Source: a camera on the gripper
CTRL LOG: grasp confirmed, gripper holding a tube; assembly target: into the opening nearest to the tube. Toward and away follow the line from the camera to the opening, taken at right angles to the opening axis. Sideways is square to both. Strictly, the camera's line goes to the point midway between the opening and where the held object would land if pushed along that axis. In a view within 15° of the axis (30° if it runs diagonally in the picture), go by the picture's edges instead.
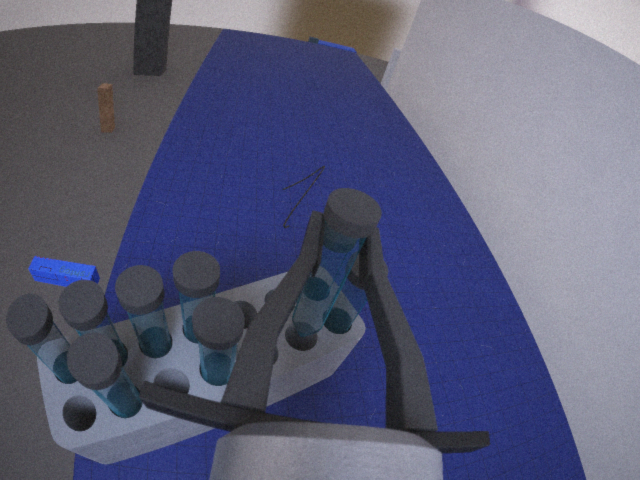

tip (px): (302,333)
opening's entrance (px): (301,336)
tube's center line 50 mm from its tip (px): (320,291)
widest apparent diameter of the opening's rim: 33 px
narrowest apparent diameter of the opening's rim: 28 px
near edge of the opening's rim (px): (295,349)
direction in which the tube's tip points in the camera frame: [-0.24, 0.71, 0.67]
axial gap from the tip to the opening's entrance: 1.1 mm
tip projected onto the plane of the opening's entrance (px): (301,334)
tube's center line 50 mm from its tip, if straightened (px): (321,292)
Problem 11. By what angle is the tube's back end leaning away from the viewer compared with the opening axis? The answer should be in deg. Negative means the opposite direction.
0
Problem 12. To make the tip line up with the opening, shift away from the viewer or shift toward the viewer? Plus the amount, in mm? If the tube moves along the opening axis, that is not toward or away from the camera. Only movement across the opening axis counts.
toward, 1.1 mm
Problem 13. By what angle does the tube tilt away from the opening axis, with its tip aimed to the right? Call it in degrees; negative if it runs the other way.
+1
